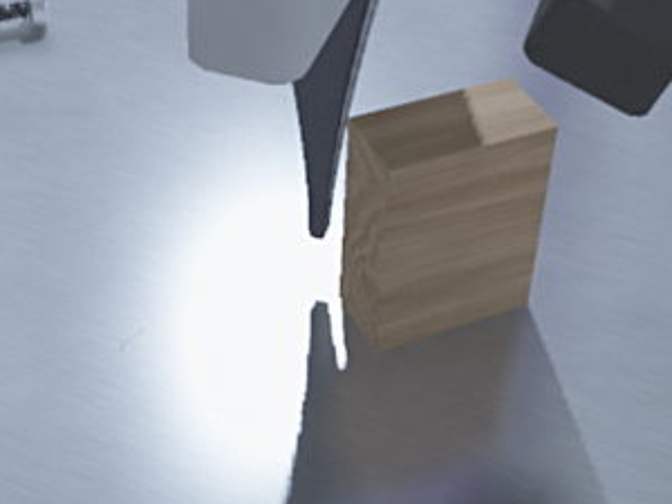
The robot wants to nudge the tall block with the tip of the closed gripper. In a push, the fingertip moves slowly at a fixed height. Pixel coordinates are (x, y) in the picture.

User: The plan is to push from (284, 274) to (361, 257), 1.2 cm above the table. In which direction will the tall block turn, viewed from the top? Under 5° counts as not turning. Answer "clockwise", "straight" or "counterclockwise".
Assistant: clockwise
